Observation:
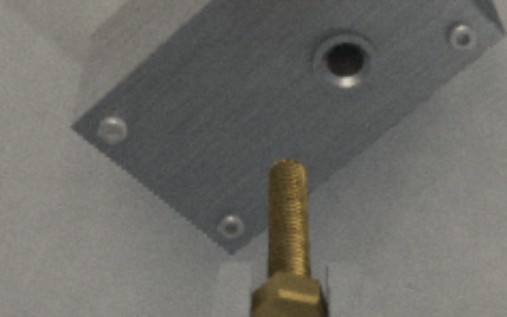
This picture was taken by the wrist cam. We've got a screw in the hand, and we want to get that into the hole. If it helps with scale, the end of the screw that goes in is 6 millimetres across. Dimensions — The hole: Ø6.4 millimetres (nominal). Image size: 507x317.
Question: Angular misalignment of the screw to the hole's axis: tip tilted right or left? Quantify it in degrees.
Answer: right, 1°
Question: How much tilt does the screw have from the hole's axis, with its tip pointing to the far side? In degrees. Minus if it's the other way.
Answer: 1
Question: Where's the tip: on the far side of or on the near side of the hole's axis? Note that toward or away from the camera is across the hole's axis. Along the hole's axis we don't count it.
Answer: far side
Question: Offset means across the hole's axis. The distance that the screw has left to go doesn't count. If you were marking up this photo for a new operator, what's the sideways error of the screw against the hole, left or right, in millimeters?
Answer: Left, 11.0 mm
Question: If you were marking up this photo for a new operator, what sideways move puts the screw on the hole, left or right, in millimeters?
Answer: Right, 11.0 mm
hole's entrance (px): (345, 64)
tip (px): (287, 174)
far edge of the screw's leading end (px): (289, 189)
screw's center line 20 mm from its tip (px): (288, 253)
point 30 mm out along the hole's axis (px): (360, 163)
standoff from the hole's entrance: 25.2 mm
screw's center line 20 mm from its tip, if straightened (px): (291, 255)
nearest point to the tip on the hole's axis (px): (357, 145)
